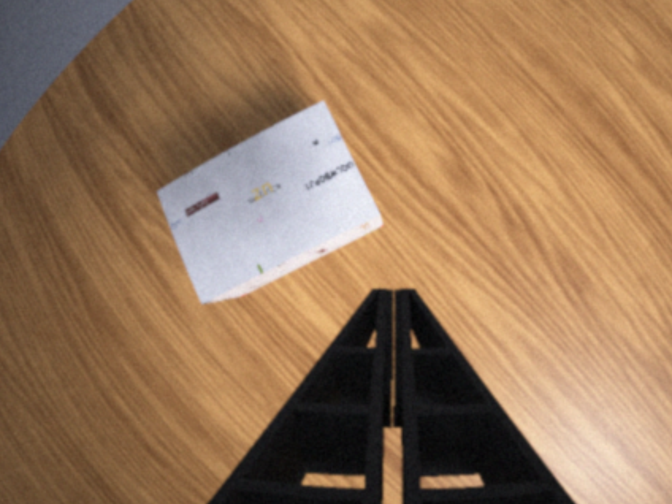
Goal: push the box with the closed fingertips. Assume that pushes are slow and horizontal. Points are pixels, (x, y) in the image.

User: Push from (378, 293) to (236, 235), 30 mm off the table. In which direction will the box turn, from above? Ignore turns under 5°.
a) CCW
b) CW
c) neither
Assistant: b
